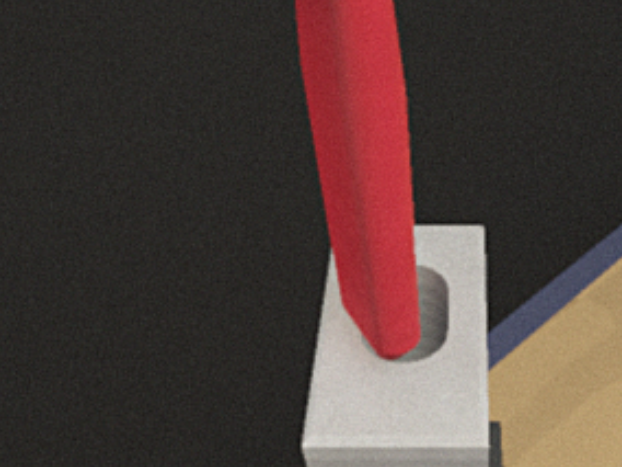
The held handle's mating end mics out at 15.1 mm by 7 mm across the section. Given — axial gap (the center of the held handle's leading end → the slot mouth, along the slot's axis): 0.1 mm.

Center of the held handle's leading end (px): (382, 338)
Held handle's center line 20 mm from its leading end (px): (368, 215)

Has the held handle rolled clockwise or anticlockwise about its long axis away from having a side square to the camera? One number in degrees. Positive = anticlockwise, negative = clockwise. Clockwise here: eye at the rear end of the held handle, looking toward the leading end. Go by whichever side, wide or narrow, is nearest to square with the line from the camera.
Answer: 22

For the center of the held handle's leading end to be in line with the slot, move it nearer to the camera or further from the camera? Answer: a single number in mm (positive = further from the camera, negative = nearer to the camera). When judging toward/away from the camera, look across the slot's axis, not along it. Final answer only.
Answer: 5.2

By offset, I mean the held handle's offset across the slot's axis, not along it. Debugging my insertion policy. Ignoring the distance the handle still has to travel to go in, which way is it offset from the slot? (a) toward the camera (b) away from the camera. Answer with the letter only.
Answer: a
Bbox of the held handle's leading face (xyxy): [360, 317, 405, 360]
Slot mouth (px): (405, 310)
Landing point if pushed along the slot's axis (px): (382, 339)

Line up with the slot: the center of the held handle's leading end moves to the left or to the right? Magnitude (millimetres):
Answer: 3.6 mm right

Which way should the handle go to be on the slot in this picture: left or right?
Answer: right

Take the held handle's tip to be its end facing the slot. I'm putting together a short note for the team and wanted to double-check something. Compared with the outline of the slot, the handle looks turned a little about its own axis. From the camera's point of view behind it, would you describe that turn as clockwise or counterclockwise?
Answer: Counterclockwise
